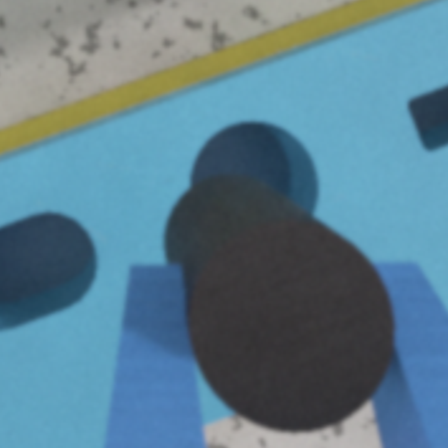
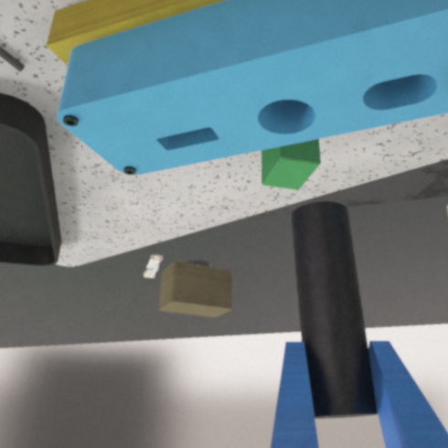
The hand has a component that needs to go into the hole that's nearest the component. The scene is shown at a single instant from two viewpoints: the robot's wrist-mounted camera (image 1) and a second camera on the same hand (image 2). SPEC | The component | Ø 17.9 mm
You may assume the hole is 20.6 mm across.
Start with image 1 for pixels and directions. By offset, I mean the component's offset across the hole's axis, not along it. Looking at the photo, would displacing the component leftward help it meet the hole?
No

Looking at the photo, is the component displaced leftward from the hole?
Yes

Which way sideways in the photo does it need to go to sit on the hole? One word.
right

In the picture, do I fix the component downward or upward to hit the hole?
Fix it upward in the picture.

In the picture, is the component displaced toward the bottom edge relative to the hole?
Yes

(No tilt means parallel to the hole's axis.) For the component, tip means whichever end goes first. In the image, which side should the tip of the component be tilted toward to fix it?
Left
